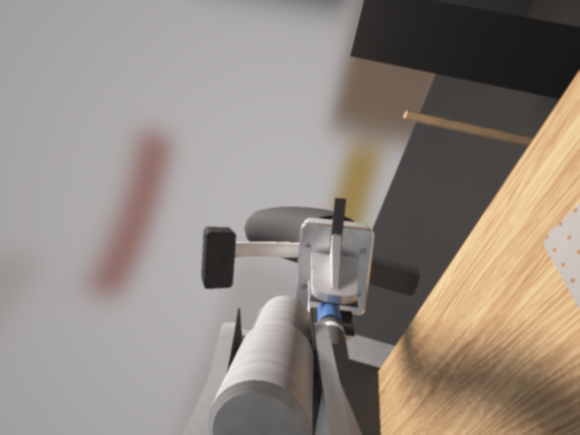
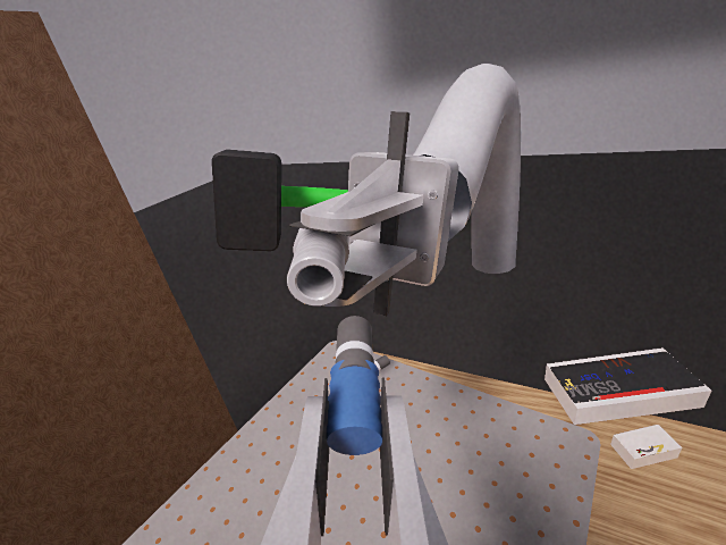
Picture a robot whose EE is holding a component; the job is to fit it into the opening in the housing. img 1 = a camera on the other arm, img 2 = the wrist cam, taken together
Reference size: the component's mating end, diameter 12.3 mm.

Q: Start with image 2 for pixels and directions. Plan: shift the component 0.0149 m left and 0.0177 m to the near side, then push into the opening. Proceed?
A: Yes. It's already straight, so go ahead.
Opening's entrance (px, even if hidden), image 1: [285, 319]
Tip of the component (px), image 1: [332, 358]
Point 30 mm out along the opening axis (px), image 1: [292, 290]
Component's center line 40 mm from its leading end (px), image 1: [328, 312]
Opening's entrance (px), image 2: [315, 282]
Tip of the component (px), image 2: [354, 329]
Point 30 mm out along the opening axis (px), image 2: [304, 340]
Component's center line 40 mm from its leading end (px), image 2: [354, 423]
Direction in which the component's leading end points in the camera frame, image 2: [-0.02, -0.47, 0.88]
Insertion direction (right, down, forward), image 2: [-0.02, -0.47, 0.88]
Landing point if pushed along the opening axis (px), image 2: [354, 329]
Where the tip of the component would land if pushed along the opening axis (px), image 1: [332, 358]
